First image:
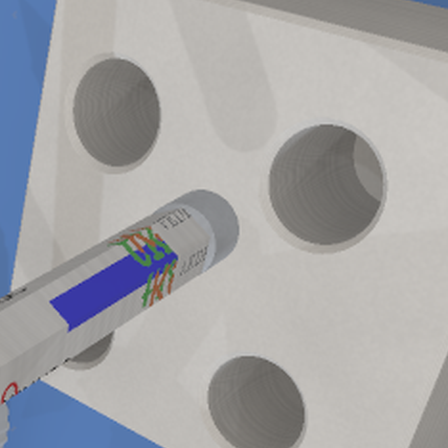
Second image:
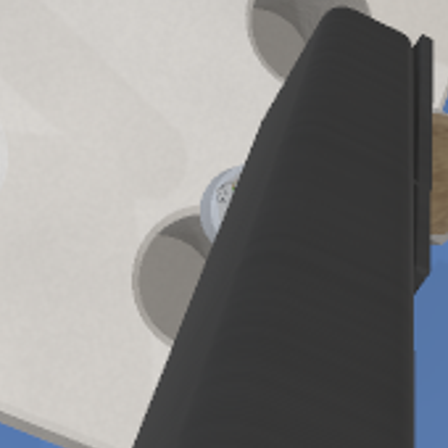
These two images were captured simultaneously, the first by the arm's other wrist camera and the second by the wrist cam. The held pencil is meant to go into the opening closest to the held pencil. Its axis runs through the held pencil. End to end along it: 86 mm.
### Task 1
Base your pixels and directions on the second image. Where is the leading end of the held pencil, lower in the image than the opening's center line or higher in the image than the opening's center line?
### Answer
Higher
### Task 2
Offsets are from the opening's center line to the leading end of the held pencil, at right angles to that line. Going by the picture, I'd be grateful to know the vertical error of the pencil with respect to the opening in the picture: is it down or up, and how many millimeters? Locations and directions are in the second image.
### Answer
Up, 6.4 mm
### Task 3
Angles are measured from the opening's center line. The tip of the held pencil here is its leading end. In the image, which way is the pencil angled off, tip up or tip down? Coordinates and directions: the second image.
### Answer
Tip up
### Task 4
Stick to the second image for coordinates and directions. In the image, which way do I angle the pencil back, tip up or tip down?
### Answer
Tip down
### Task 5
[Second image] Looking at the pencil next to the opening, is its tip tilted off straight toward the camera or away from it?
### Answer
Its tip is tilted off away from the camera.
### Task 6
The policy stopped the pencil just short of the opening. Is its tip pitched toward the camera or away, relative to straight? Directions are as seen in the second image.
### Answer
Its tip is pitched away from the camera.
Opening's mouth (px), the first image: (319, 187)
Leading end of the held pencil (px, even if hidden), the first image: (206, 225)
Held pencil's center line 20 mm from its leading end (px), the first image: (130, 271)
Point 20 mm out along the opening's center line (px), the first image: (243, 216)
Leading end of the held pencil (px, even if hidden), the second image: (243, 212)
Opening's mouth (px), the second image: (208, 280)
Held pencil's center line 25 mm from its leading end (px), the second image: (294, 201)
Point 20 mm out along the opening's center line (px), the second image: (254, 267)
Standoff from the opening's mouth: 18.8 mm
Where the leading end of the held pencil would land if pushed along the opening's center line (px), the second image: (200, 229)
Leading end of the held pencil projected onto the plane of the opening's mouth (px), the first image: (278, 197)
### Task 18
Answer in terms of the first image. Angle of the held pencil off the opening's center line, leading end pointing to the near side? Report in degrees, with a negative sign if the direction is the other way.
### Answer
-3
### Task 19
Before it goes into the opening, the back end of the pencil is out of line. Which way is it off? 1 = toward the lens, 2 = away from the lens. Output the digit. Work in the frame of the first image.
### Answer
1
